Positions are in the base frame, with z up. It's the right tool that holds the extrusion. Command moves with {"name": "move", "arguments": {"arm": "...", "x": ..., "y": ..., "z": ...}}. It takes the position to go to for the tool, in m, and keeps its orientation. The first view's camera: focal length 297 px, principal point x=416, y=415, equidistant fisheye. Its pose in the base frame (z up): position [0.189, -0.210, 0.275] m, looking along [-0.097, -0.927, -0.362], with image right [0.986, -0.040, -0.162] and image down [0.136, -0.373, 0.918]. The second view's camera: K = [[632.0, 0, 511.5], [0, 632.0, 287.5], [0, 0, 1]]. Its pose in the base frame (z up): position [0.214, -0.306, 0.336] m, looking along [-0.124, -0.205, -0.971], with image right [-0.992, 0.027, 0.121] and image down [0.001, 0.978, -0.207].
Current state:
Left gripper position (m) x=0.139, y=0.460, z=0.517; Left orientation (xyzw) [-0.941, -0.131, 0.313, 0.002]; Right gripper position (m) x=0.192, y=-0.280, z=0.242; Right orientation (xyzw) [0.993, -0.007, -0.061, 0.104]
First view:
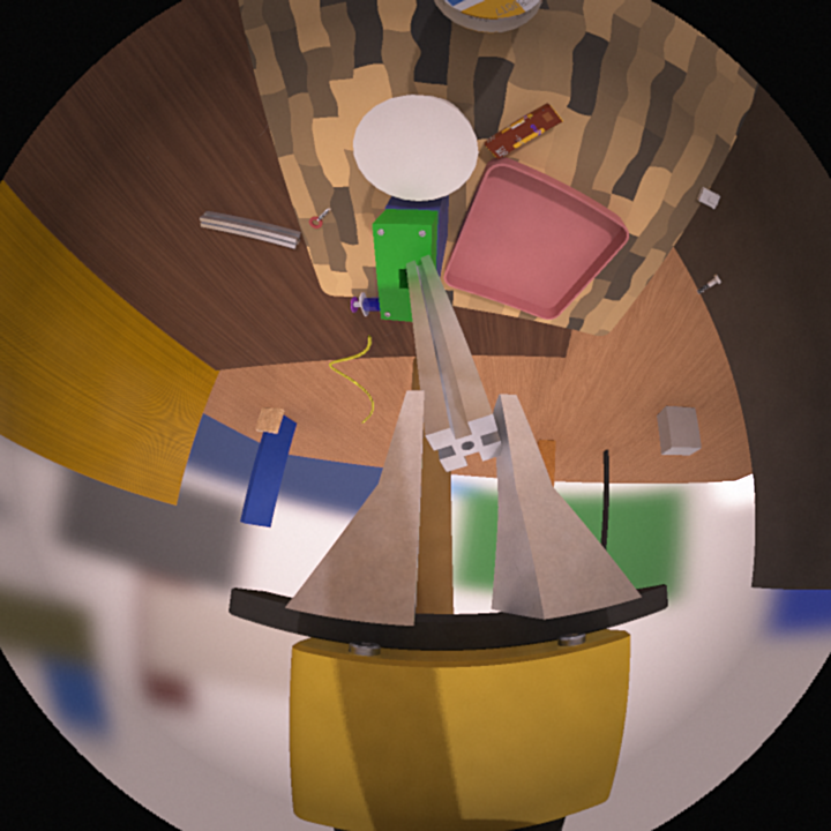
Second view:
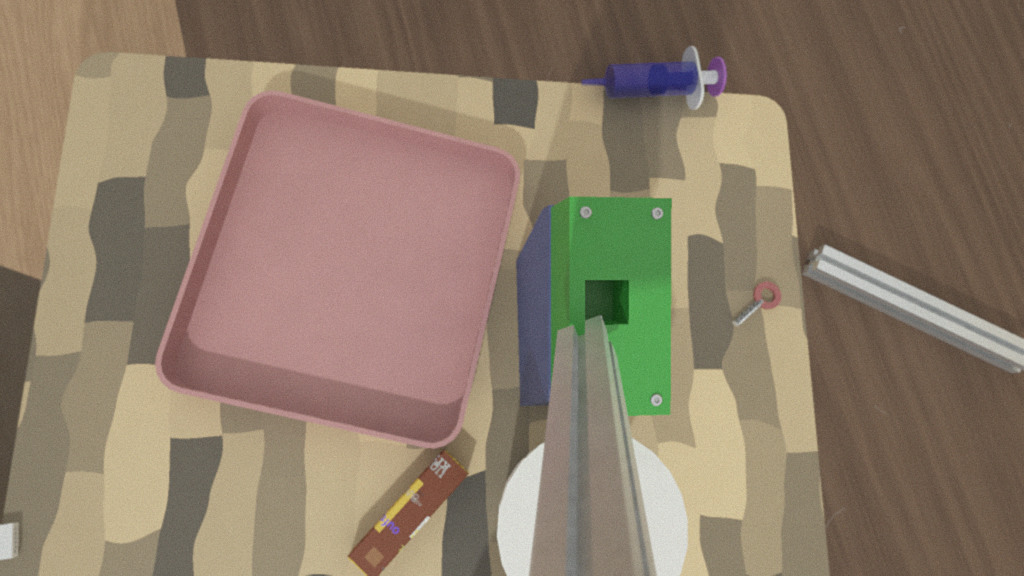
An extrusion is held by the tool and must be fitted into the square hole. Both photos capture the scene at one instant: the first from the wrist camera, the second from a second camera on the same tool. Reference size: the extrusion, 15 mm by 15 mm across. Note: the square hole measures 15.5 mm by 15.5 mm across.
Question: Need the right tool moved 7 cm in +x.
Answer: {"name": "move", "arguments": {"arm": "right", "x": 0.262, "y": -0.280, "z": 0.242}}

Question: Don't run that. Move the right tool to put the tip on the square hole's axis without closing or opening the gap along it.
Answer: {"name": "move", "arguments": {"arm": "right", "x": 0.183, "y": -0.293, "z": 0.245}}
